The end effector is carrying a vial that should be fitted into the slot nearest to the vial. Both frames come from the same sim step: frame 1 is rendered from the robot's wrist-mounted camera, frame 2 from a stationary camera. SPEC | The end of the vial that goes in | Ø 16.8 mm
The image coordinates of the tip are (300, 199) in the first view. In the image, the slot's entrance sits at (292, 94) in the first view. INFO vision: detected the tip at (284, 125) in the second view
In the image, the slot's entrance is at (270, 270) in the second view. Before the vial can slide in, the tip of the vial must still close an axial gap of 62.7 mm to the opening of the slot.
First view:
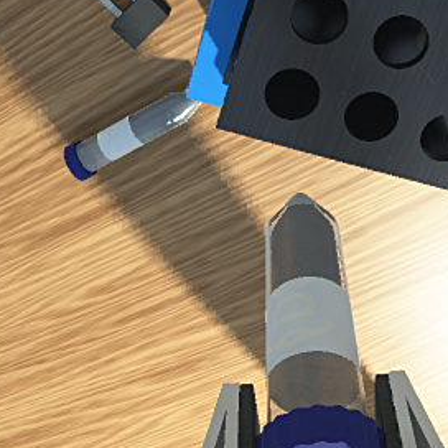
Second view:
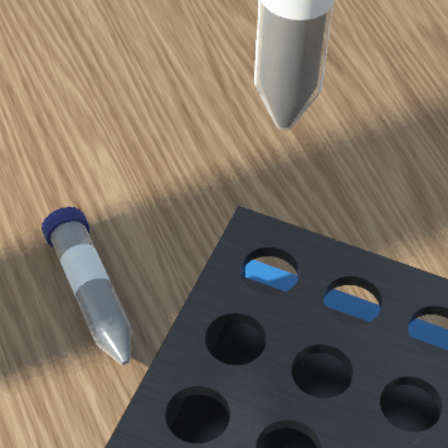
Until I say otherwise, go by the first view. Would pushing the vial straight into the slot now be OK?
Yes. It's lined up and straight, so guide it straight in.
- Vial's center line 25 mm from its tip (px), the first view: (304, 261)
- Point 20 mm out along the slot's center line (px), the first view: (294, 122)
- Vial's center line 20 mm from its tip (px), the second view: (289, 66)
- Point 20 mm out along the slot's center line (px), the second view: (274, 229)
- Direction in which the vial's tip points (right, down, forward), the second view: [-0.09, 0.57, 0.82]
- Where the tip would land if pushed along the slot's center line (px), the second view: (270, 270)
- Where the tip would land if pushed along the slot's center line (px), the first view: (292, 94)
